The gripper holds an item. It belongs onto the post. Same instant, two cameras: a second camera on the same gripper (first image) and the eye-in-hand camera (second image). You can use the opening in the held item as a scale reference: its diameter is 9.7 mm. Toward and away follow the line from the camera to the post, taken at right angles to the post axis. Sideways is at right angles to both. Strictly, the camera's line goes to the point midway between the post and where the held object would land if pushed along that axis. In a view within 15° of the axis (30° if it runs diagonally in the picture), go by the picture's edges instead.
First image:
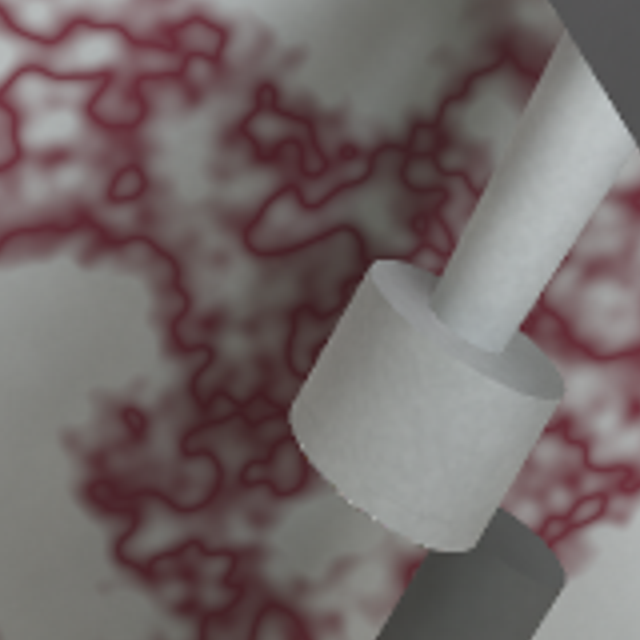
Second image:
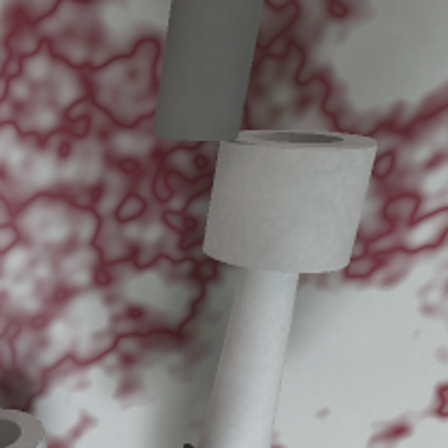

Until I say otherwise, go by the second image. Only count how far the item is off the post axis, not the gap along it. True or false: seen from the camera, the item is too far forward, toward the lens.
False
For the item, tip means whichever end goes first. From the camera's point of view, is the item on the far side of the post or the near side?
The far side
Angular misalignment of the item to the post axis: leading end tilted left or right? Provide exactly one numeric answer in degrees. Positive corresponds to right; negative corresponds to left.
-1.1
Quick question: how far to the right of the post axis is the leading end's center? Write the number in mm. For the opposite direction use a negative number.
11
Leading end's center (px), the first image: (380, 473)
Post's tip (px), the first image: (512, 540)
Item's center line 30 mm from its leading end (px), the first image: (561, 158)
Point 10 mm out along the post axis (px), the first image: (573, 440)
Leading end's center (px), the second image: (296, 137)
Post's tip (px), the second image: (194, 135)
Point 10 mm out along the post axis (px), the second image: (180, 219)
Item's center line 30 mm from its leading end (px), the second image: (250, 366)
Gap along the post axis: 0 mm
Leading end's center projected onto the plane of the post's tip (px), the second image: (297, 134)
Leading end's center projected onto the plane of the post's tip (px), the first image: (378, 476)
